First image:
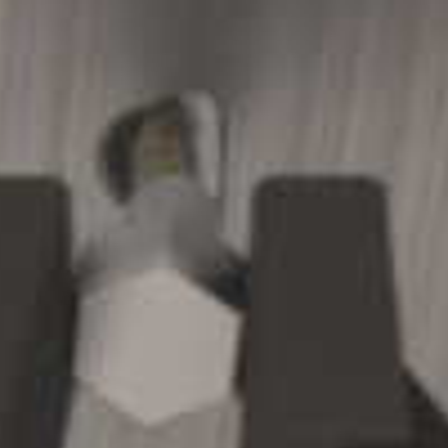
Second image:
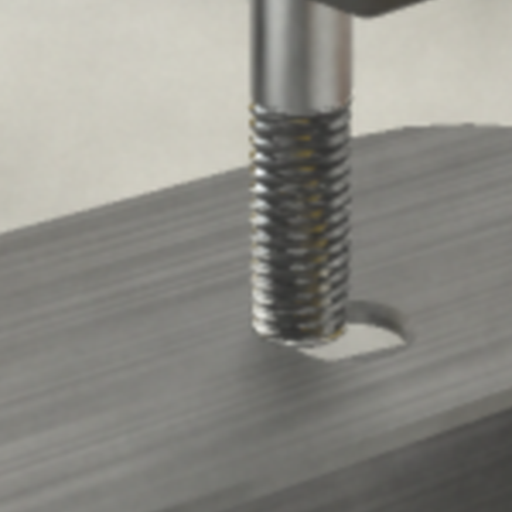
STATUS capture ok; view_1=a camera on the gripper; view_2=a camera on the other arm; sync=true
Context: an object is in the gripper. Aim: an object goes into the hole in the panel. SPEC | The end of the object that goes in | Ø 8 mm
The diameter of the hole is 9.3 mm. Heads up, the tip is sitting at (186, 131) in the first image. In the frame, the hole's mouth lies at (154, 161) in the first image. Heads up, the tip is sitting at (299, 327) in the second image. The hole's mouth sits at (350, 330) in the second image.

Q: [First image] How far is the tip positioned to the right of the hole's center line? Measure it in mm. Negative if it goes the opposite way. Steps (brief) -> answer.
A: Tip at (186, 131), hole at (154, 161)
Gap along the axis ≈ 0.2 mm
Pushed straight in, it lands at (186, 131)
Its miss has a component of 27.0 px to the right
Scale that way ≈ 11.35 px/mm
Offset = 27.0 / 11.35 = 2.4 mm
=> 2.4
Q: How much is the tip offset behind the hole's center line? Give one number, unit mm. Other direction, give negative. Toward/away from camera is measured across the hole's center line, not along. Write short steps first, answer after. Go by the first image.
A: The first image: tip at (186, 131), hole at (154, 161)
The second image: tip at (299, 327), hole at (350, 330)
Let g be the gap along the axis, d the offset away from the first image's camera, and s the offset to the right in the first image
s ≈ 2.4 mm
In the first image it looks -3.0 mm out along the axis: 0.38 g + 0.92 d - 0.02 s = -3.0
In the second image it looks 0.2 mm out along the axis: 0.89 g + 0.26 d + 0.38 s = 0.2
Solving: g = 0.2 mm, d = -3.3 mm
=> -3.3
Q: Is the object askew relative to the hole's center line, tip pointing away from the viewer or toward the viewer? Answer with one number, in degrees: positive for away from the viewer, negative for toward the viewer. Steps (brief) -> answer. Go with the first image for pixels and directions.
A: If it were straight, the object would be seen about 21° from end-on
It's seen about 21° from end-on
Its back end leans 21 - 21 = 0°
=> 0
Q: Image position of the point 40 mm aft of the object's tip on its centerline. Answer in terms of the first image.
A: (157, 340)
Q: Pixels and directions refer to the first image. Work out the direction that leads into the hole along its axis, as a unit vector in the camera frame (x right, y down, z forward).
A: [0.00, -0.34, 0.94]
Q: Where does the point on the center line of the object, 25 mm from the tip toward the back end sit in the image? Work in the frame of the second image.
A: (301, 23)
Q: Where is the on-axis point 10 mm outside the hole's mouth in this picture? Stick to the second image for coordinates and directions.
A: (352, 214)
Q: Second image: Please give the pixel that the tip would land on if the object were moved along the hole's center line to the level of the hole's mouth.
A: (299, 328)
